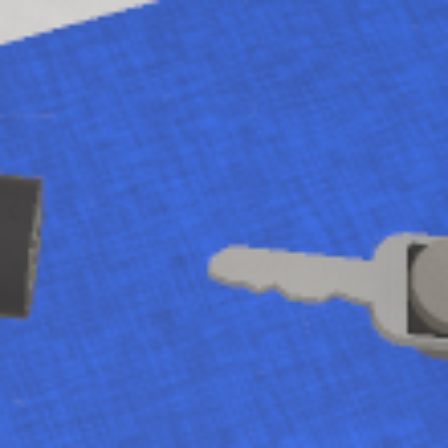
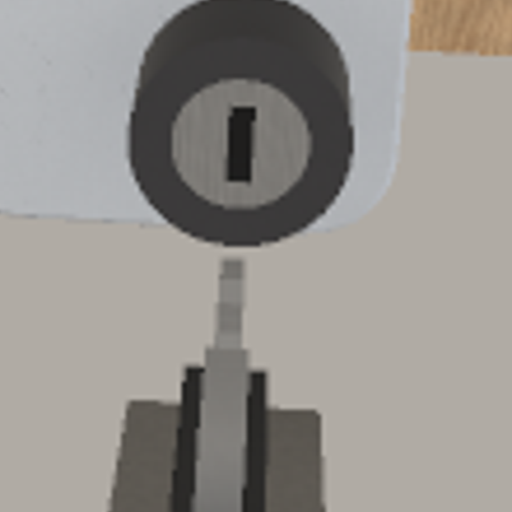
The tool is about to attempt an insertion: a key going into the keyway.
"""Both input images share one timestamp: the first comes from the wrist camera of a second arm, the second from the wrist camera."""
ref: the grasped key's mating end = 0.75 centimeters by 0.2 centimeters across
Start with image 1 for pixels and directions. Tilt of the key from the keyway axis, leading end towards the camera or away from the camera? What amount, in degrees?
0.0 degrees

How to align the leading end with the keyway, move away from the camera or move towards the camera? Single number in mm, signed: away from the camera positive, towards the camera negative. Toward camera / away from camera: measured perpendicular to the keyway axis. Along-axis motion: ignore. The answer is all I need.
0.0
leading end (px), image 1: (208, 267)
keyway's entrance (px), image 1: (34, 249)
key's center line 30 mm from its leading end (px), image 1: (399, 288)
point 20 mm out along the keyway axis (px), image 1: (163, 263)
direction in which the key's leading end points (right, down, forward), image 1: [-0.99, -0.11, 0.06]
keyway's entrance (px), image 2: (240, 144)
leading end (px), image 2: (232, 270)
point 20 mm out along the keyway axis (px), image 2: (234, 234)
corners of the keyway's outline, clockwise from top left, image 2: (229, 105), (255, 107), (250, 182), (225, 181)
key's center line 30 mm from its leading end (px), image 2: (220, 466)
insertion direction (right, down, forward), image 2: [0.01, -0.30, 0.95]
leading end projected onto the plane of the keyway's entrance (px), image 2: (240, 144)
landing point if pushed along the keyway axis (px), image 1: (34, 249)
